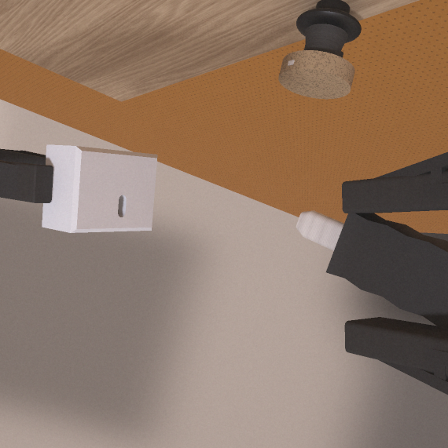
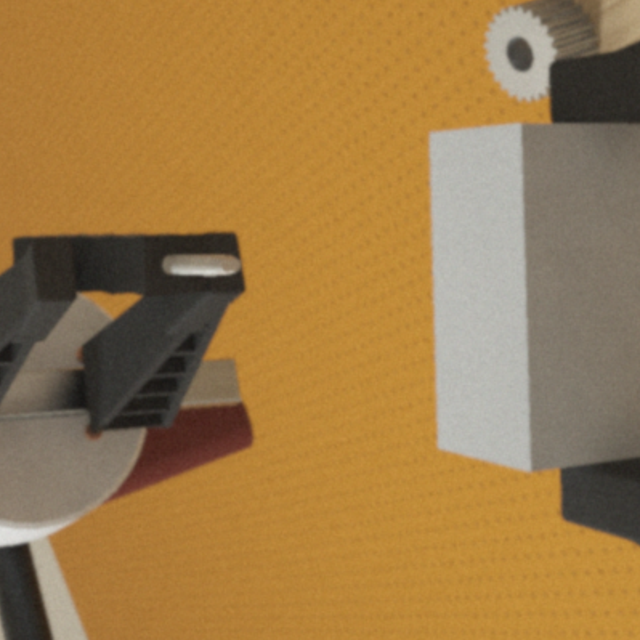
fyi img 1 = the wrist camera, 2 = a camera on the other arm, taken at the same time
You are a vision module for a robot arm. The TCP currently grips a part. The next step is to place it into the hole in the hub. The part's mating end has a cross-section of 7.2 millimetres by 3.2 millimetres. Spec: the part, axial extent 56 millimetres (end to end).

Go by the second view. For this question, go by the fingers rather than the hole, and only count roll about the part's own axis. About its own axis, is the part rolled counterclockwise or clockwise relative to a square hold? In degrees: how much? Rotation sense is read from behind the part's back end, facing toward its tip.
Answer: 0°
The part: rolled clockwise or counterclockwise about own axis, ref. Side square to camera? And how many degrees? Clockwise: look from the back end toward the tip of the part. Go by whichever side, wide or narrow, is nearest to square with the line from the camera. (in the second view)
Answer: 4° clockwise
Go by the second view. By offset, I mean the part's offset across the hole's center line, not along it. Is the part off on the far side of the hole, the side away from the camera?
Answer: Yes
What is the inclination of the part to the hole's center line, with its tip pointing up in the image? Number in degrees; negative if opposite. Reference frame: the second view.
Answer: +1
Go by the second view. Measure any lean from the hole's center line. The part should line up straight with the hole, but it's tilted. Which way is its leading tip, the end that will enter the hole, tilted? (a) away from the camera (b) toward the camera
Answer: a
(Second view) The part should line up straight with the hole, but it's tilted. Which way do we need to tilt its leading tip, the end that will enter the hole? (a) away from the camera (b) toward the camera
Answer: b
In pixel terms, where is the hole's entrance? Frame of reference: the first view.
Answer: (122, 206)
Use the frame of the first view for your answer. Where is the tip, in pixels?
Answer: (300, 220)
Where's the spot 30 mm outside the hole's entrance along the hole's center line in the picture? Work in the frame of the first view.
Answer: (190, 216)
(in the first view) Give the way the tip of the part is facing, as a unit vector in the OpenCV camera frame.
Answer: [-0.67, -0.38, 0.63]
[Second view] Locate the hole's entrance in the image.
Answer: (484, 271)
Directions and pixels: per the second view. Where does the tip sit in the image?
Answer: (231, 265)
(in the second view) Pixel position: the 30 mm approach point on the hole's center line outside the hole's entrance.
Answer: (341, 263)
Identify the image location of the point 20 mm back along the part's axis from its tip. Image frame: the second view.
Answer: (155, 263)
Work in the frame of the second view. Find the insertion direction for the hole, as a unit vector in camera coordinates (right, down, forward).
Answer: [0.41, -0.02, -0.91]
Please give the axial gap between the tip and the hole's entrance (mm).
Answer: 67.5
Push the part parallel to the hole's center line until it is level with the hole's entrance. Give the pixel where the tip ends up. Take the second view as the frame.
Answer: (505, 282)
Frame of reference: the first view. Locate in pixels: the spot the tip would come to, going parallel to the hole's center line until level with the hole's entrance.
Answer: (119, 196)
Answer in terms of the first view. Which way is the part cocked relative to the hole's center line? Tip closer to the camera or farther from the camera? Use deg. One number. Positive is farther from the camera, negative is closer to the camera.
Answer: -1
